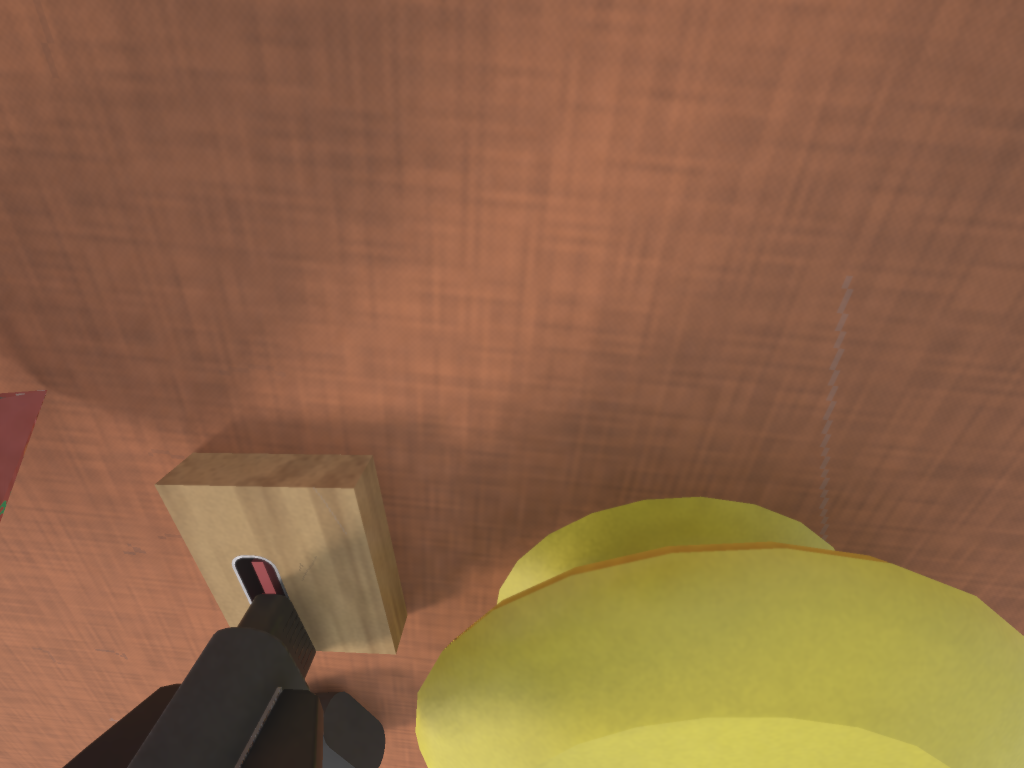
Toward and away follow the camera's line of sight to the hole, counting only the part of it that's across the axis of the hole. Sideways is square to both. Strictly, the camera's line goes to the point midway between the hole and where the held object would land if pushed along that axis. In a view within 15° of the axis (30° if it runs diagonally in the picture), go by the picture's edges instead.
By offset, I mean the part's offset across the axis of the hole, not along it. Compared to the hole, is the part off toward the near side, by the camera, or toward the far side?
Toward the far side, 4.3 mm.
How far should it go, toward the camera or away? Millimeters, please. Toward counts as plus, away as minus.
+4.3 mm
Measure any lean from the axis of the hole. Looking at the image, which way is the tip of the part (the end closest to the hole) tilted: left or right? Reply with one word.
left
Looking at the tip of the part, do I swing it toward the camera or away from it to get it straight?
Away
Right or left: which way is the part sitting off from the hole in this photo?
right
